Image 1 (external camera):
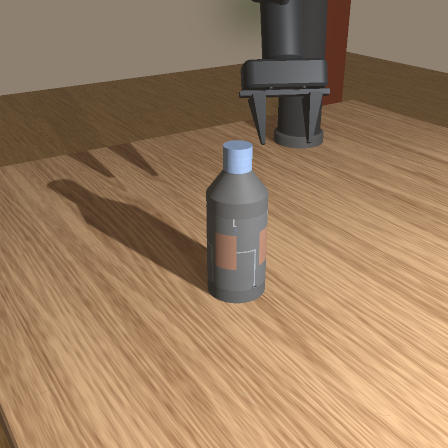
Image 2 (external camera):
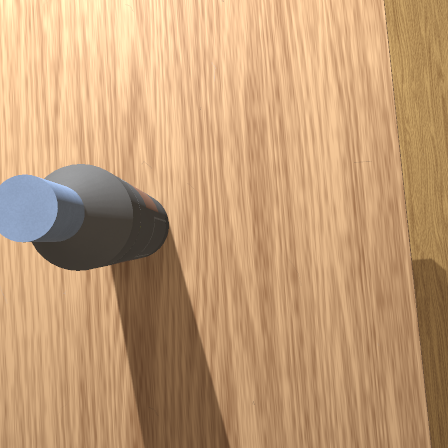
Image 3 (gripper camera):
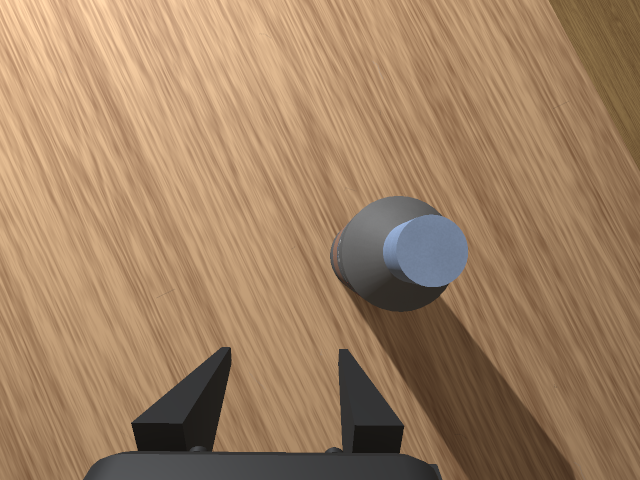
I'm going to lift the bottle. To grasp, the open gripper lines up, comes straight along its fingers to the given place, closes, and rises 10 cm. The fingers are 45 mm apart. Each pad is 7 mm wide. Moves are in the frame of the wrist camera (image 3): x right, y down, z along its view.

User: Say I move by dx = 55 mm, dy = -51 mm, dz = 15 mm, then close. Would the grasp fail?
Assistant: No.

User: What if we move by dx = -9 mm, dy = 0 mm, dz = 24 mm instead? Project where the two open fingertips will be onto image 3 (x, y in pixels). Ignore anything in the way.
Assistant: (225, 337) and (317, 339)

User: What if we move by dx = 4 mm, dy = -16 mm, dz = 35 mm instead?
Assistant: (256, 301) and (342, 302)

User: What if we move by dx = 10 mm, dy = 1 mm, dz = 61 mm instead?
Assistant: (275, 321) and (350, 322)

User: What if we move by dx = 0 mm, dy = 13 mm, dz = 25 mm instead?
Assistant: (244, 363) and (335, 364)

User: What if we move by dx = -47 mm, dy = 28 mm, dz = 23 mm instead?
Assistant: (147, 395) and (239, 397)

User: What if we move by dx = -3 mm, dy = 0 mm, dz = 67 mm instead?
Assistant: (254, 317) and (327, 318)

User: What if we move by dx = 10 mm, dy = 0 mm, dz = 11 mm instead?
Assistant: (260, 345) and (359, 347)
